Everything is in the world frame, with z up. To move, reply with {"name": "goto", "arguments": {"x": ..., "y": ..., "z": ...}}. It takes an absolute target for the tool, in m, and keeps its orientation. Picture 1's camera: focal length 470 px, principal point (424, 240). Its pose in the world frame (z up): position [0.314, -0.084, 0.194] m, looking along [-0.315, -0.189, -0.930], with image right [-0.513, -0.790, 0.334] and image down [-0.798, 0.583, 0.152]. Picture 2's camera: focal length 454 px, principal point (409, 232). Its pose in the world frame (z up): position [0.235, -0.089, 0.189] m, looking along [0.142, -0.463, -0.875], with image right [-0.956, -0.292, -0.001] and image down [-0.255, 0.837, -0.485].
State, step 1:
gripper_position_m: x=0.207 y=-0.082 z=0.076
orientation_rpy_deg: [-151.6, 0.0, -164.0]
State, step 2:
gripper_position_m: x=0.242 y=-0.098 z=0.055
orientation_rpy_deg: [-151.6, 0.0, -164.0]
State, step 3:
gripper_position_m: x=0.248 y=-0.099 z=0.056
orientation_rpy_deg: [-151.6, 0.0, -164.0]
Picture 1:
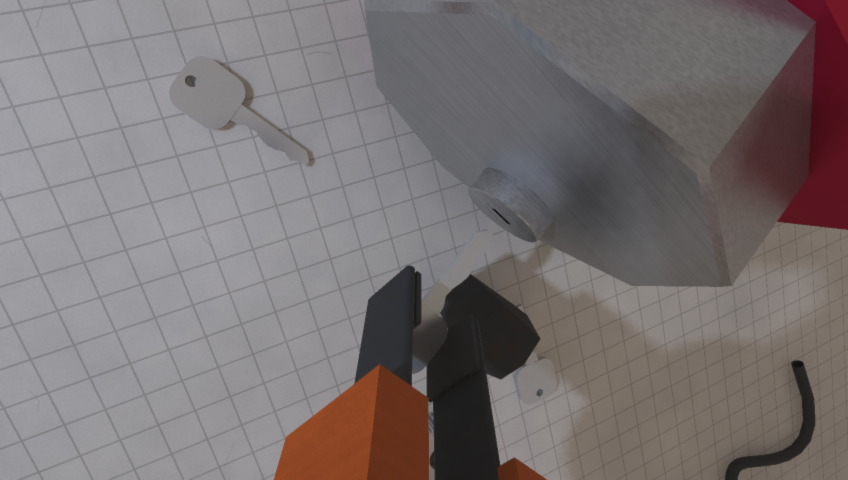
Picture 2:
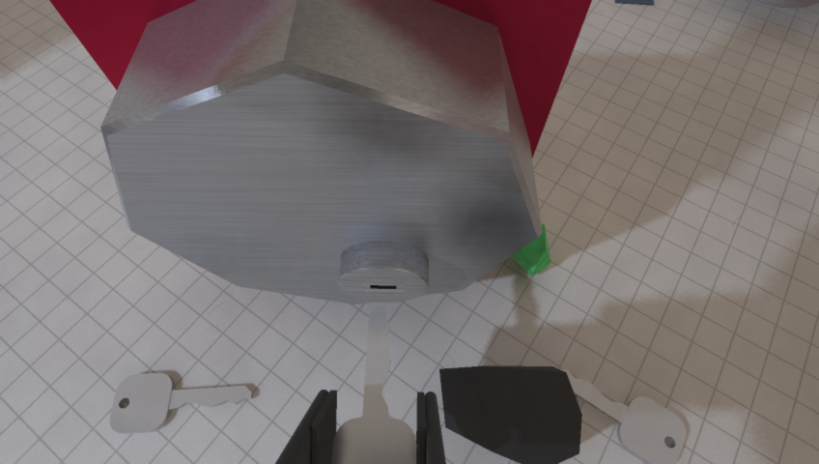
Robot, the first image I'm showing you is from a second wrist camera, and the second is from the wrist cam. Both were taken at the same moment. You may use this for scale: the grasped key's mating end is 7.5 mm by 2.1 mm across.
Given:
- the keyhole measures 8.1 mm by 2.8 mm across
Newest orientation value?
[-151.6, 0.0, -164.0]

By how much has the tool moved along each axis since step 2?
x=0.006 y=-0.001 z=0.001

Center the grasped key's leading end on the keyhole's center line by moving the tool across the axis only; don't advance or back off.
{"name": "goto", "arguments": {"x": 0.248, "y": -0.099, "z": 0.056}}
